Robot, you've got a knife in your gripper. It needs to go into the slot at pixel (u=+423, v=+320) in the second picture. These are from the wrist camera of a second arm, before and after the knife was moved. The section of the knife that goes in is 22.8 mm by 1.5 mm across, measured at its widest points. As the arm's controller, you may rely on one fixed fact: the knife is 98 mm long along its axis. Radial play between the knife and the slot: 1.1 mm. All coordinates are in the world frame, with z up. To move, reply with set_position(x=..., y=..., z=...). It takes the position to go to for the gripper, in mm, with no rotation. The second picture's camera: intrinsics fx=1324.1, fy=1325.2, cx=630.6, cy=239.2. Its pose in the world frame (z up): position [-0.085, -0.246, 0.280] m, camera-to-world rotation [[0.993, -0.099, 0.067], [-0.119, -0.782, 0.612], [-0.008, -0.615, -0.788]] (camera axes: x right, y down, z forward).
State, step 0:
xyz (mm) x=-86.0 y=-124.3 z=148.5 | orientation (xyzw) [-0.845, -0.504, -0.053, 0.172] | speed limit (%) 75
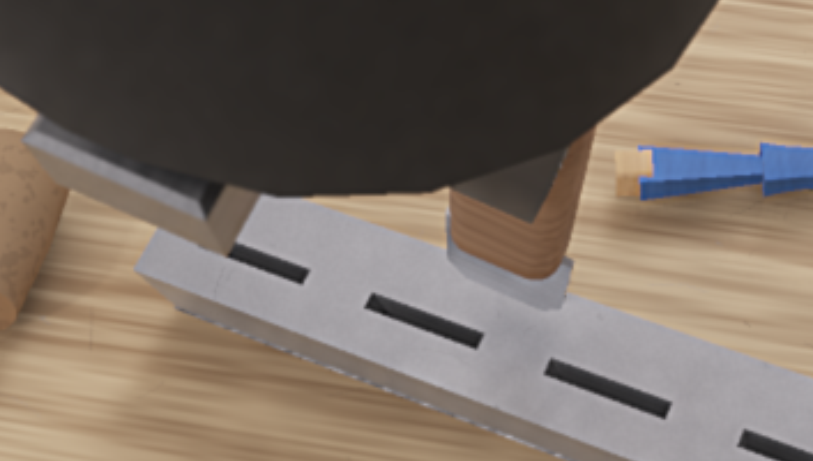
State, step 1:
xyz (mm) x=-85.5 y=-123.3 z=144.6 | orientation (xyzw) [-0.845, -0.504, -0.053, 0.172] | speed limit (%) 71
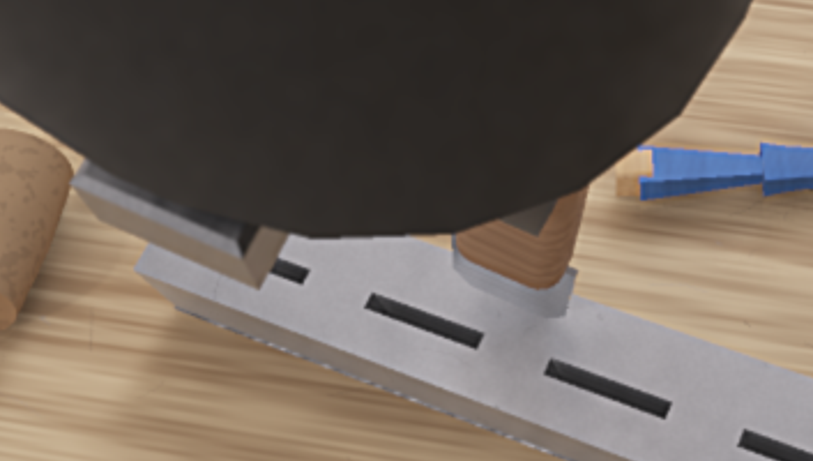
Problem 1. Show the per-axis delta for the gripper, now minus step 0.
x=0.5 y=1.0 z=-3.9
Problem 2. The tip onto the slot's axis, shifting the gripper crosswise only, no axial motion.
set_position(x=-102.7, y=-123.3, z=142.3)
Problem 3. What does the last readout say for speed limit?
71%
